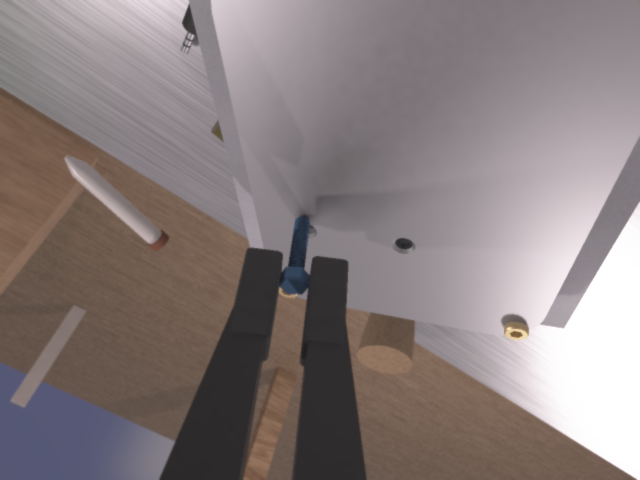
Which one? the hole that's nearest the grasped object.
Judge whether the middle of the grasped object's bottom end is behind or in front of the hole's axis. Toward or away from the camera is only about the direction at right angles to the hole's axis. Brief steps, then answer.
Tip at (302, 221), hole at (305, 230)
Gap along the axis ≈ 0.5 mm
Pushed straight in, it lands at (303, 220)
Its miss has a component of 8.7 px toward the viewer
Scale that way ≈ 2.48 px/mm
Offset = 8.7 / 2.48 = 3.5 mm
Answer: In front
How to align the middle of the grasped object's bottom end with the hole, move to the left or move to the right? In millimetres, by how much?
Right, 1.6 mm
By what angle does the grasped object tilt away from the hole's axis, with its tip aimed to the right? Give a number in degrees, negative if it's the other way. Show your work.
Tip at (302, 221)
20 mm back along its center line: (293, 284)
If it were straight, that would be at (278, 285)
The difference has a component of 14.0 px to the right
At about 4.42 px/mm, that's 14.0 / 4.42 = 3.2 mm
Its back end leans asin(3.2 / 20) = 9° that way, so its tip points to the left
Answer: -9
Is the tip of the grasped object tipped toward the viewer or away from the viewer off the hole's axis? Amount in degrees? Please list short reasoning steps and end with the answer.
Tip at (302, 221)
20 mm back along its center line: (293, 284)
If it were straight, that would be at (278, 285)
The difference has a component of 4.4 px toward the viewer
At about 2.37 px/mm, that's 4.4 / 2.37 = 1.9 mm
Its back end leans asin(1.9 / 20) = 5° that way, so its tip points away from the viewer
Answer: Away, 5 degrees
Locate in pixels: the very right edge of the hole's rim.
(313, 233)
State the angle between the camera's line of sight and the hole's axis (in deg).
51 degrees
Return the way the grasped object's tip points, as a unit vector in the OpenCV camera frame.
[0.07, -0.73, 0.68]
